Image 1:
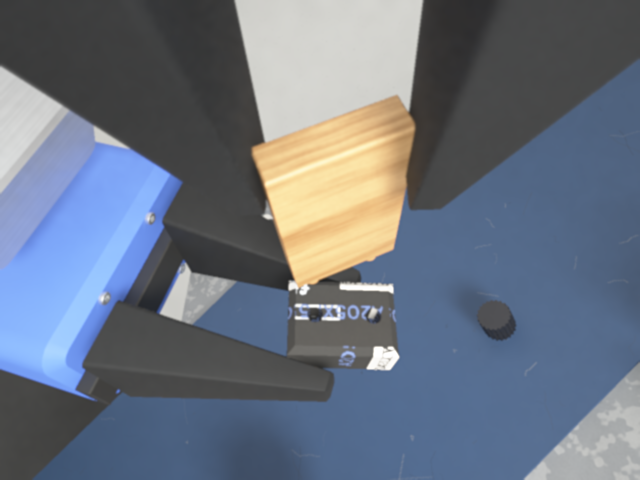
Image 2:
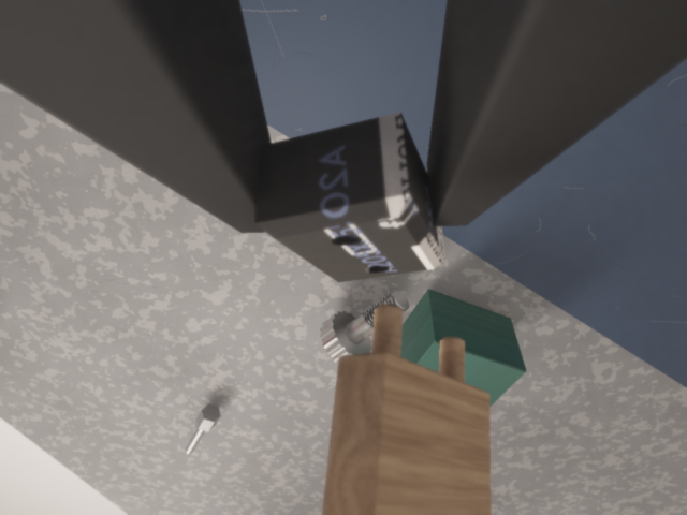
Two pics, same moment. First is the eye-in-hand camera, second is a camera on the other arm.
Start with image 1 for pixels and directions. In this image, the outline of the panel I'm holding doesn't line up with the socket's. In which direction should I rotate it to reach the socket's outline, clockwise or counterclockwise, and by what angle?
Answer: Clockwise, 22°.
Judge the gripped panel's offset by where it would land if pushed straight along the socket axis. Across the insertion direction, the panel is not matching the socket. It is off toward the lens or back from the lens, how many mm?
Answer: Back from the lens, 9.7 mm.
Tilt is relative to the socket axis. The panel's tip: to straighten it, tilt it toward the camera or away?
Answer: Toward, by 9°.
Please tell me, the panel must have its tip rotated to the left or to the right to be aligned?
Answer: To the left.
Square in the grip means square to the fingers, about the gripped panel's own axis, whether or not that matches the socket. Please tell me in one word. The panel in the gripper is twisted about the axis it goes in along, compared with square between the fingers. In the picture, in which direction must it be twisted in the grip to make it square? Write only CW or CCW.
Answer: CW
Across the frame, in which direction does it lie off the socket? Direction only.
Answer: left
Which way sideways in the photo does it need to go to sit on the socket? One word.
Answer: right
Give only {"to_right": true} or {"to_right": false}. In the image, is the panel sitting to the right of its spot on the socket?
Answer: {"to_right": false}
